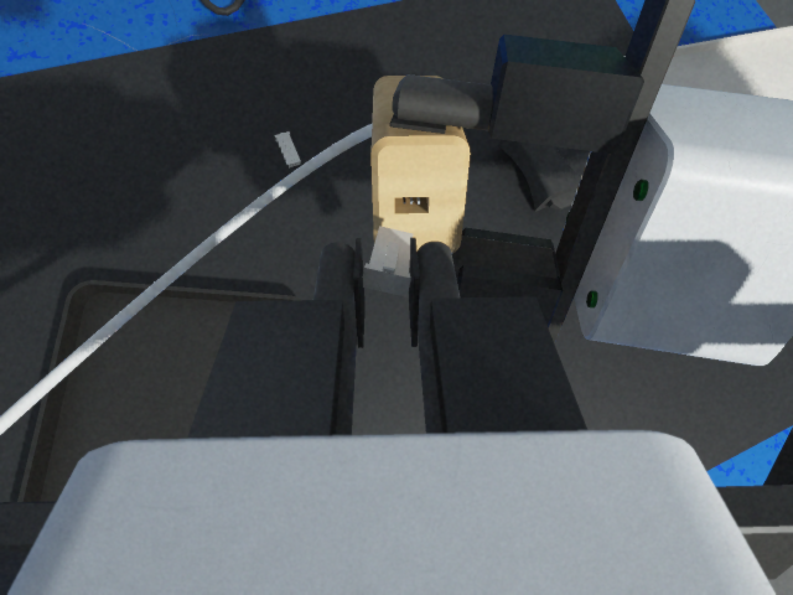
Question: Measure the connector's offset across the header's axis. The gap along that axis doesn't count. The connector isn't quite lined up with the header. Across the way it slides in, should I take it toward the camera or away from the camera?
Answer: toward
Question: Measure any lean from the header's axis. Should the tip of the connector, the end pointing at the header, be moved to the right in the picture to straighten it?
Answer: No
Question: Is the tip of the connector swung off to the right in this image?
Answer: Yes.
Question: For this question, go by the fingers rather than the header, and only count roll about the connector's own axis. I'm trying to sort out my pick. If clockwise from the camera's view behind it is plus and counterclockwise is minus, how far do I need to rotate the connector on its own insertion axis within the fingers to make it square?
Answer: -12°
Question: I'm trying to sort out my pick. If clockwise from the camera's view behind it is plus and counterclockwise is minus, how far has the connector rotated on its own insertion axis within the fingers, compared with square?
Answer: 12°
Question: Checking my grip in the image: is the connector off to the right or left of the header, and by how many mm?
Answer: Left, 5.2 mm
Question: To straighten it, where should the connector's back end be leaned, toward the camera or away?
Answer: It should be leaned away from the camera.
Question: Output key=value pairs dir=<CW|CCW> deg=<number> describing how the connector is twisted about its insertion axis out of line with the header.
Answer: dir=CW deg=12
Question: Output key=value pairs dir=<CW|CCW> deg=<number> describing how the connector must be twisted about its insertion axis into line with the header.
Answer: dir=CCW deg=12
